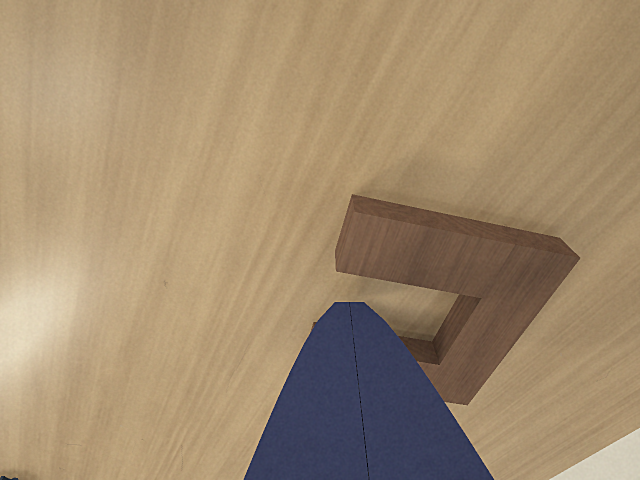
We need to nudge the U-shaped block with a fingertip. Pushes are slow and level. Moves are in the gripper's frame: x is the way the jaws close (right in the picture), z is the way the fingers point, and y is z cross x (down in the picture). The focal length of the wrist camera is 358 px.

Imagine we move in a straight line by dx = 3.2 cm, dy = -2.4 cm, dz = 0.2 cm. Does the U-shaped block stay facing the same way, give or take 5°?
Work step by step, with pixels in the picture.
The push goes from (348, 309) to (444, 257).
In the picture, it goes mostly right.
The center of mass is at (431, 318).
The push's line passes above the center of mass.
Pushing right, above the center of mass, turns it clockwise.
Answer: No

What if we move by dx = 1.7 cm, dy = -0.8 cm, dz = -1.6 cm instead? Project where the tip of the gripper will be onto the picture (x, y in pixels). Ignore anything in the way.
(404, 330)
